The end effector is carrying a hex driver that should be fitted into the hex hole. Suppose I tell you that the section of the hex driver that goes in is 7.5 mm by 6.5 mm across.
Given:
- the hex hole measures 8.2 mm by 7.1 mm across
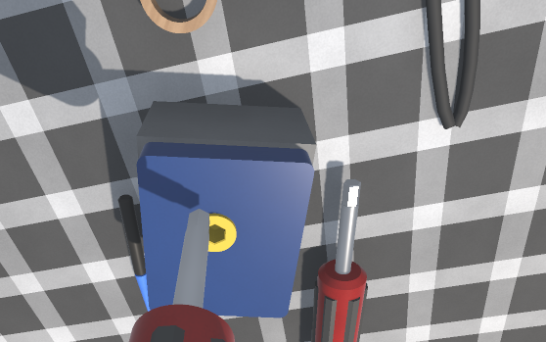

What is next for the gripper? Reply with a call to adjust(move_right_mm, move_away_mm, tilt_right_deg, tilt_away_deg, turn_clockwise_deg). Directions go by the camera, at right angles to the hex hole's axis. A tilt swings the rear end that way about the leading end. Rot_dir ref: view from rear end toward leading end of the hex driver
adjust(5.5, 10.5, 1, -1, 3)
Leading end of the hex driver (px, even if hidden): (199,217)
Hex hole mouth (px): (214,234)
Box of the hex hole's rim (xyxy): [204, 225, 224, 243]
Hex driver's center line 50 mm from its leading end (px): (183,337)
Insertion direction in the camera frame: [0.01, -0.59, 0.81]
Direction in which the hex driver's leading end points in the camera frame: [0.03, -0.60, 0.80]
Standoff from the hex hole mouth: 6.2 mm
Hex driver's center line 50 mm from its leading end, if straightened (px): (186,334)
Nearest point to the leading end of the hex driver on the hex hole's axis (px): (214,244)
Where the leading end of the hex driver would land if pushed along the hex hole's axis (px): (200,207)
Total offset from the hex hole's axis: 11.8 mm
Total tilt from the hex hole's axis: 1.4°
